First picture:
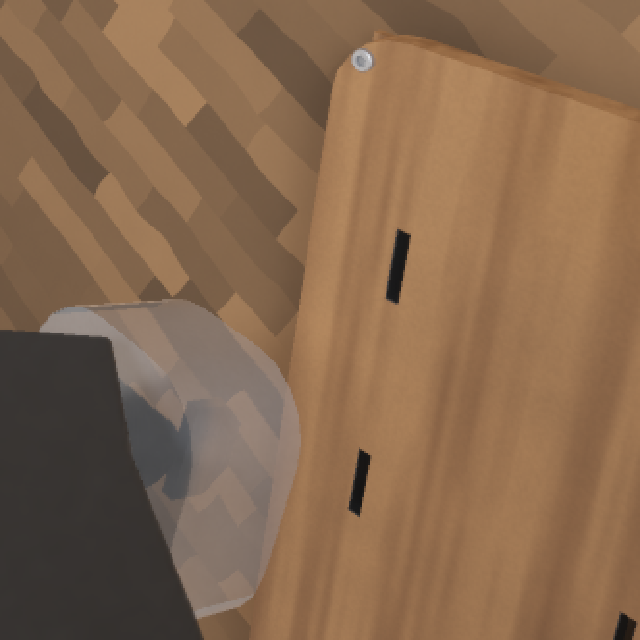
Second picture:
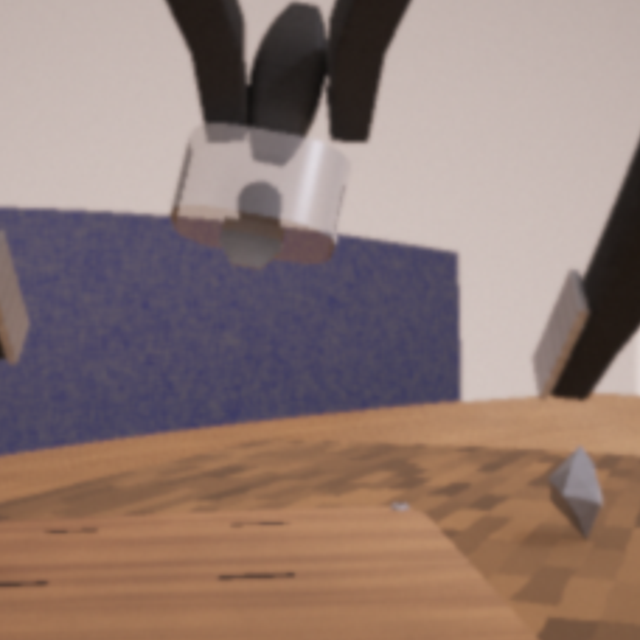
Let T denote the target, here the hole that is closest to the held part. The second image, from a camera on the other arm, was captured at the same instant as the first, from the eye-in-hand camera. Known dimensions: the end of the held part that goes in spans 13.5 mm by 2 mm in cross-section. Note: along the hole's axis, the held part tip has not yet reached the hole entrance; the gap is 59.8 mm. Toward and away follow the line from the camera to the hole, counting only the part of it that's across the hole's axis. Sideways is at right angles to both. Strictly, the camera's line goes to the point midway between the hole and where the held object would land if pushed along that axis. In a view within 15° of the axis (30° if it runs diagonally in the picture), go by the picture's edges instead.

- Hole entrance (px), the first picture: [397, 267]
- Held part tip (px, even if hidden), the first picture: [232, 442]
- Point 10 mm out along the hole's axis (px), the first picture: [366, 285]
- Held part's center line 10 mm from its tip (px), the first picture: [180, 450]
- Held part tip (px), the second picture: [245, 266]
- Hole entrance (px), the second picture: [260, 523]
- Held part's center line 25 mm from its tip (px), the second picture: [268, 163]
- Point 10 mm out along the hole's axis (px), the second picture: [258, 482]
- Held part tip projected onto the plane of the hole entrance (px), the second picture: [256, 533]
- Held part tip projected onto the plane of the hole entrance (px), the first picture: [450, 297]
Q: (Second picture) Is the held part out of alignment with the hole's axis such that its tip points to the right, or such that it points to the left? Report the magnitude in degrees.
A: 14° left
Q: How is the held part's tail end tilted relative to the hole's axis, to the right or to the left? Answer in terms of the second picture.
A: Right
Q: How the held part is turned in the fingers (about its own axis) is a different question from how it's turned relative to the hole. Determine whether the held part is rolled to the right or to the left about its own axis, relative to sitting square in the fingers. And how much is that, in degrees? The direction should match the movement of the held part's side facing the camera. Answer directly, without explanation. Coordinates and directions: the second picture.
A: 1° right
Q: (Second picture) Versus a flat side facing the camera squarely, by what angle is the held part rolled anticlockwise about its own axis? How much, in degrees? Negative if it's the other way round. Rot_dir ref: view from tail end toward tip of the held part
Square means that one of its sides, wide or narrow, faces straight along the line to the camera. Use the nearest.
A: -4
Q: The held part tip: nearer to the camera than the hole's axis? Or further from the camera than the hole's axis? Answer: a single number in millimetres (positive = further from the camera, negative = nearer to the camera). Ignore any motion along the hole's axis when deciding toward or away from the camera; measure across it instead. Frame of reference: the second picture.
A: -10.3
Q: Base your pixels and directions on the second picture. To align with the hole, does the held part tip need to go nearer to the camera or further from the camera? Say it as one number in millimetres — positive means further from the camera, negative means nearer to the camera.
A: 10.3
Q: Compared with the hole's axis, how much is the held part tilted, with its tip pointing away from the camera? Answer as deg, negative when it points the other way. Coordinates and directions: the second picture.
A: -9
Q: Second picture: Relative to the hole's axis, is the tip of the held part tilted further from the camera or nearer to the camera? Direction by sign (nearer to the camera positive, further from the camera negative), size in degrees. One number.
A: 9
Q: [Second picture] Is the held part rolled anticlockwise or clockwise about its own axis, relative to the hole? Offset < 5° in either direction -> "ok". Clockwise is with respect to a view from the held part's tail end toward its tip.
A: ok
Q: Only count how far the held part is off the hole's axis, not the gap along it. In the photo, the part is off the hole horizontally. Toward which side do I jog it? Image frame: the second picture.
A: The right side
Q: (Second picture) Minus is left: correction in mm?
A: 1.0 mm
